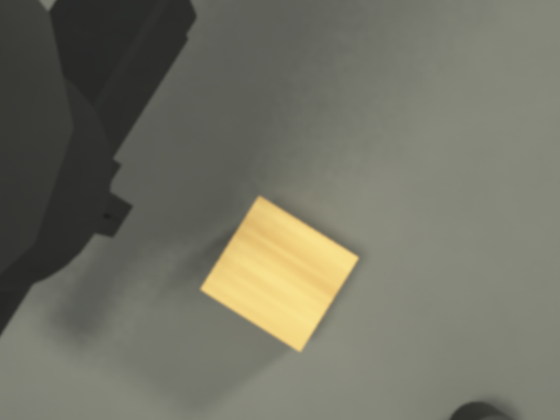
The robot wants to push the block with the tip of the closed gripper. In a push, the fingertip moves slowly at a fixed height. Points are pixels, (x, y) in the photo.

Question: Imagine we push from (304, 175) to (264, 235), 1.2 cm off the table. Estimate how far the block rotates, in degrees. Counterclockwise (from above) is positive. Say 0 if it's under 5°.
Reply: 18
